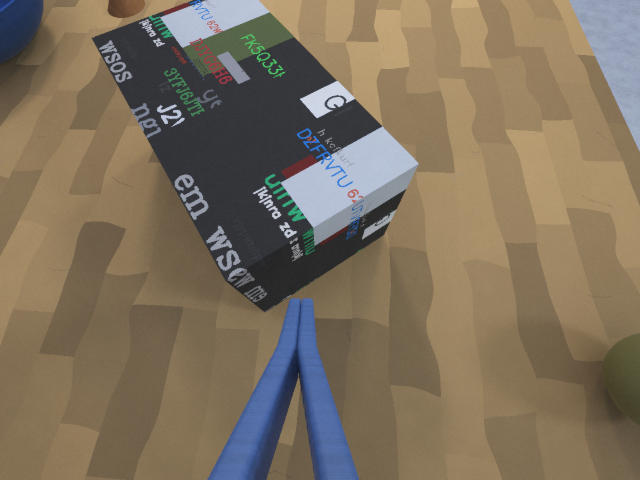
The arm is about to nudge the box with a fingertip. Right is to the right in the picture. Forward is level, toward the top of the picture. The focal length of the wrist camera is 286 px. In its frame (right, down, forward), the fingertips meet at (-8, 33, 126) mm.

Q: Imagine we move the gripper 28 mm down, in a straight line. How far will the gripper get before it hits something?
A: All the way

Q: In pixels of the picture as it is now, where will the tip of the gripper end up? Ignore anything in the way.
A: (305, 323)
